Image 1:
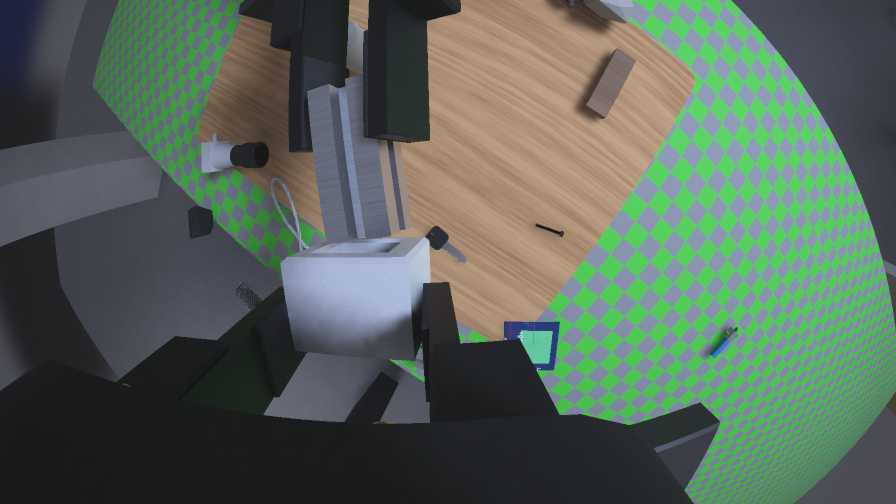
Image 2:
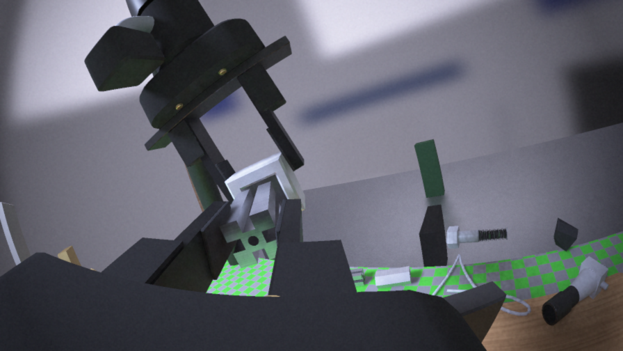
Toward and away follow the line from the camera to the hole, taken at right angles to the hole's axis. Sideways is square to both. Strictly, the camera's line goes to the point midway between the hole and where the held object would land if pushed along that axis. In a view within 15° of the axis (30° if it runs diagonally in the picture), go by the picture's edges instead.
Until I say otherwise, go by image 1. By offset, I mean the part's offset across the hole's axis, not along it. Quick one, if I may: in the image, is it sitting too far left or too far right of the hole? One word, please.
right

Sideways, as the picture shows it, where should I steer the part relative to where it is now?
Further left

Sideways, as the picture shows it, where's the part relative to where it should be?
Too far right

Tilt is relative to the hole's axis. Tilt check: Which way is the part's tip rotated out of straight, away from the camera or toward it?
The tip is rotated 3° toward the camera.

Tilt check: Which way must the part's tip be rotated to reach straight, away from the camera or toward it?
The tip must be rotated 3° away from the camera.

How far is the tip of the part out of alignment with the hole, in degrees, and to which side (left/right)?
6 degrees, right

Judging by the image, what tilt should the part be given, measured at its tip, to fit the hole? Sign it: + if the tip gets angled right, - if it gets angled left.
-6°

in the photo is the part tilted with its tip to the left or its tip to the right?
right
